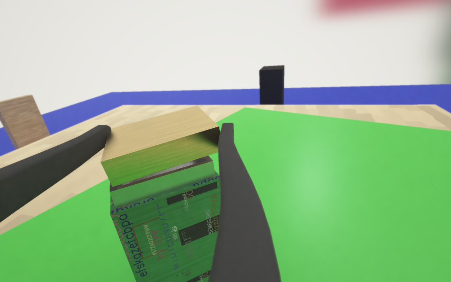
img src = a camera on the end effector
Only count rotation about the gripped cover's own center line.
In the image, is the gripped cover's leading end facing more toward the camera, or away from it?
away
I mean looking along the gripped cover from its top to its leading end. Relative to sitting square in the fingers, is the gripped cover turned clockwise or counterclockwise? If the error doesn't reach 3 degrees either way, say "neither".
counterclockwise
